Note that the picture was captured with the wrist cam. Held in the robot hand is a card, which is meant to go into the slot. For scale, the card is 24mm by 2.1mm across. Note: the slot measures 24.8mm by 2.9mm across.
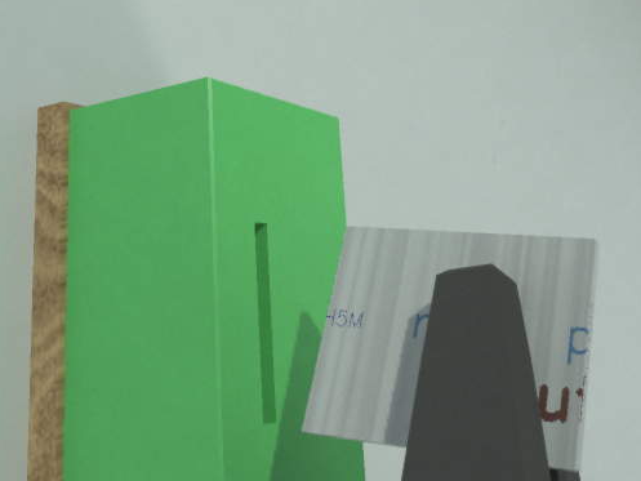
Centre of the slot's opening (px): (265, 320)
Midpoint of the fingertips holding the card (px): (492, 283)
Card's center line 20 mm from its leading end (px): (484, 340)
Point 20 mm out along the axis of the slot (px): (403, 301)
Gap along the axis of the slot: 11.7 mm
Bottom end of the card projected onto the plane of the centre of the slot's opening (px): (246, 335)
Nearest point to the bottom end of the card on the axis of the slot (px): (344, 309)
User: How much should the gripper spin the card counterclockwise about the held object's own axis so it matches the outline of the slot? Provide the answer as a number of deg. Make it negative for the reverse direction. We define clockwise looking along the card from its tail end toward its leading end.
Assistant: +16
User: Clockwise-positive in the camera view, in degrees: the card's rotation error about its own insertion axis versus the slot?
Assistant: 16°
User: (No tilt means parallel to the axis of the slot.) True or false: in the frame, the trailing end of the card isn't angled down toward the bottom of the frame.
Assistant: False
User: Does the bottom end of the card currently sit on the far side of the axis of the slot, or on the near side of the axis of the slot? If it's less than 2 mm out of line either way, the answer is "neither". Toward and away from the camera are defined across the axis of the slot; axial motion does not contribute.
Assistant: Near side
